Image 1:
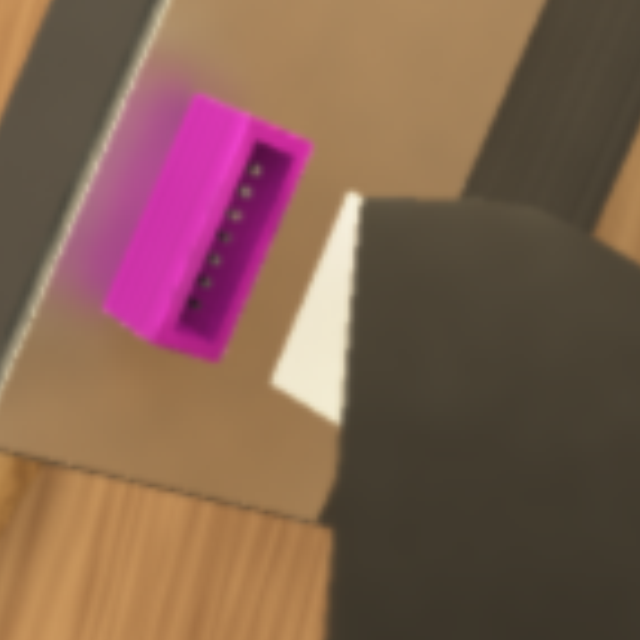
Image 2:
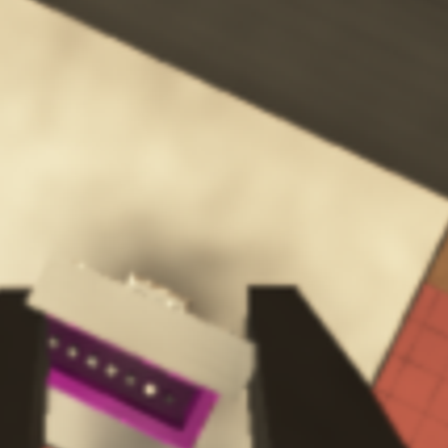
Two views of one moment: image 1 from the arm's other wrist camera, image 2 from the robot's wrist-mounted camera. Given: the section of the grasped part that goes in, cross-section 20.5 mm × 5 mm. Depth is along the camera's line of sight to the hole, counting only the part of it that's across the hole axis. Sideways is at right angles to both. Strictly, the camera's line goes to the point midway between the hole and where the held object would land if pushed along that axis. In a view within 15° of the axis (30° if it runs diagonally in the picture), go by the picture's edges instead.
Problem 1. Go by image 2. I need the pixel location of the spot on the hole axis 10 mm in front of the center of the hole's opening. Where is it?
(108, 380)
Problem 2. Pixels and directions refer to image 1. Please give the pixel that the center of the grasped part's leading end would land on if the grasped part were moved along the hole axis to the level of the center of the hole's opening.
(286, 271)
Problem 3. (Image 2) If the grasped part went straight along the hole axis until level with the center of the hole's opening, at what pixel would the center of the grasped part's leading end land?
(146, 315)
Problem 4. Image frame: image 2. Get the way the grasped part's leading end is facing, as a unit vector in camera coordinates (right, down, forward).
[0.02, 0.03, 1.00]
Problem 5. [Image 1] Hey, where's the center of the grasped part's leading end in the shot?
(325, 292)
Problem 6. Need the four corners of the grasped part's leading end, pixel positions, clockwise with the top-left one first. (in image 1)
(347, 191), (381, 205), (305, 391), (269, 381)
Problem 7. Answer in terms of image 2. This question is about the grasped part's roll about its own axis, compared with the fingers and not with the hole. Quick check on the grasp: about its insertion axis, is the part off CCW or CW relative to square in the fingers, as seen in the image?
CW
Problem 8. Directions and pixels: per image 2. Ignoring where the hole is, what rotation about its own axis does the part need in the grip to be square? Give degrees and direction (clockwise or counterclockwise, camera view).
26° counterclockwise
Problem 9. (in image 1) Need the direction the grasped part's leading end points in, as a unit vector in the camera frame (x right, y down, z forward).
[-0.59, -0.27, 0.76]
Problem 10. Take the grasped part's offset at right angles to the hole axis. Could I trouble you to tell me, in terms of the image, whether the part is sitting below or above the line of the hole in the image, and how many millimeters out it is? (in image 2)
Above, 6.5 mm
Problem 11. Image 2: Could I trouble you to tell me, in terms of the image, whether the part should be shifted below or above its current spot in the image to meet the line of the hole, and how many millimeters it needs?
Below, 6.5 mm
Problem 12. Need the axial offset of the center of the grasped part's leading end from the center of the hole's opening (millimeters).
7.2 mm
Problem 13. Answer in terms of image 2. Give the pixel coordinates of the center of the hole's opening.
(110, 372)
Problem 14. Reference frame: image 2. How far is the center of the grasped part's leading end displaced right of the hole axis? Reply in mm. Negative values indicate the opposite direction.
4.1
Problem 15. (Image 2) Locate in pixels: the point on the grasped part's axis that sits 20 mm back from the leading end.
(144, 324)
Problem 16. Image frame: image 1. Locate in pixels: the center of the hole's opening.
(234, 242)
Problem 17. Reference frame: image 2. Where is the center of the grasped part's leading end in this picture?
(146, 319)
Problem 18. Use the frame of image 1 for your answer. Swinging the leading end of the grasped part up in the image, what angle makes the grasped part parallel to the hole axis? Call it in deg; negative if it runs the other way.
1
